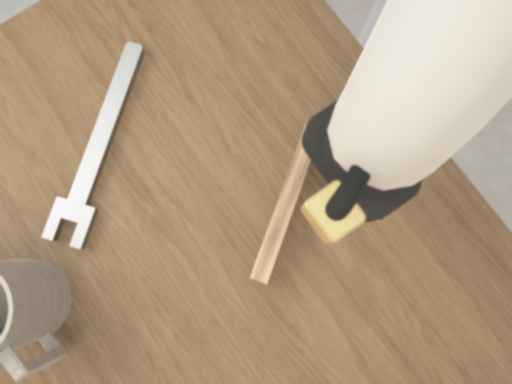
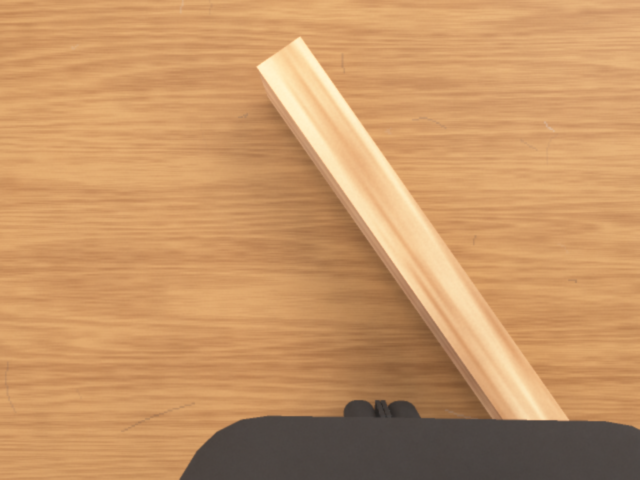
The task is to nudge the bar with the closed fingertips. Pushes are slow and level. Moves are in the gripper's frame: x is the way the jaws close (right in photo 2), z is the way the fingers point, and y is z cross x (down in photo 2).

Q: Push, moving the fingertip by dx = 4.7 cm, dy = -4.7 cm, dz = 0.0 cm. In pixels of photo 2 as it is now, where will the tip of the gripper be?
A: (505, 288)

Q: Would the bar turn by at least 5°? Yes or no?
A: Yes

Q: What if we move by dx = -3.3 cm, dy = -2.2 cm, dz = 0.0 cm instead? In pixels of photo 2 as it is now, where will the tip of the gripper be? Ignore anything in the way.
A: (292, 351)

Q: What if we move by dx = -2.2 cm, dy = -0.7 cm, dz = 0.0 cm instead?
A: (321, 392)

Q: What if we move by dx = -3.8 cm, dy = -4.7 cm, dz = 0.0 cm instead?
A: (279, 285)
